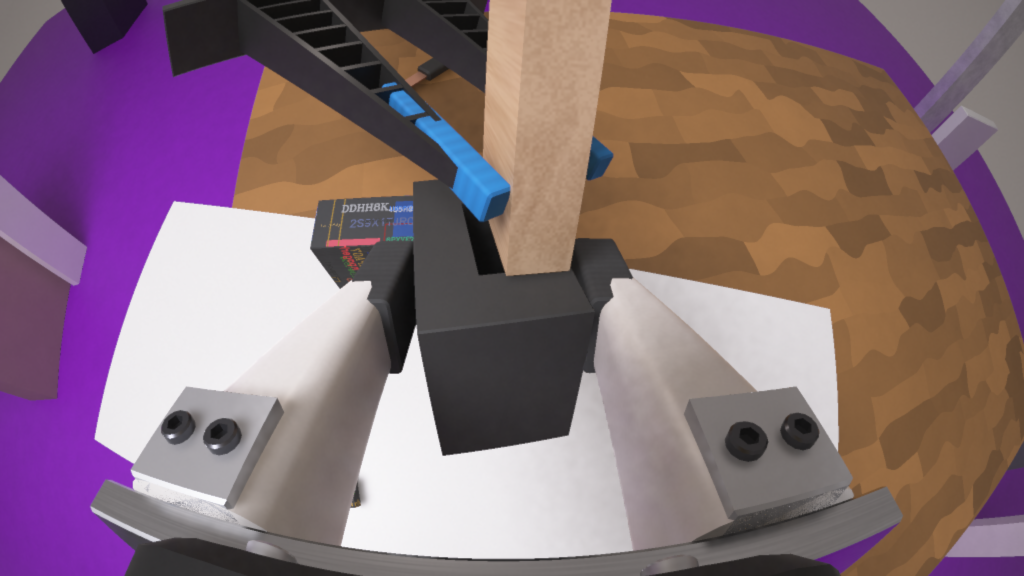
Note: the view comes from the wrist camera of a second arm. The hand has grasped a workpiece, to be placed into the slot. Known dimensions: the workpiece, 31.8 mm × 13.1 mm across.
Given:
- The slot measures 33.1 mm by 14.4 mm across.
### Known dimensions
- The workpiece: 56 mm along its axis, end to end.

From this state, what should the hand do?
Tilt the workpiece's back end 3 degrees left and 2 degrees farther from the camera, pivoting on its tip. Move the workpiece 5.0 mm left and 2.7 mm farther from the camera. Then slide it straight in.
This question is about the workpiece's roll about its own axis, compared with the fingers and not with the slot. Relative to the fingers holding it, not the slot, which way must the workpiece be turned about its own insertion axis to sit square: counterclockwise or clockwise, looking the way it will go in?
Counterclockwise
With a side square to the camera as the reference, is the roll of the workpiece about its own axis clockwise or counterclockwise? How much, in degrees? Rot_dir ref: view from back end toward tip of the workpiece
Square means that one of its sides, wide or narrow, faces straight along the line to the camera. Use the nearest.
Counterclockwise, 16 degrees
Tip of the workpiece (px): (520, 234)
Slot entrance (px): (498, 231)
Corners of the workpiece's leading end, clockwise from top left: (485, 204), (528, 202), (562, 271), (510, 276)
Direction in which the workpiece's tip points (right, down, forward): [-0.06, 0.76, 0.64]
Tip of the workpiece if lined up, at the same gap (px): (498, 227)
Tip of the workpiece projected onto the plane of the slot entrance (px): (520, 237)
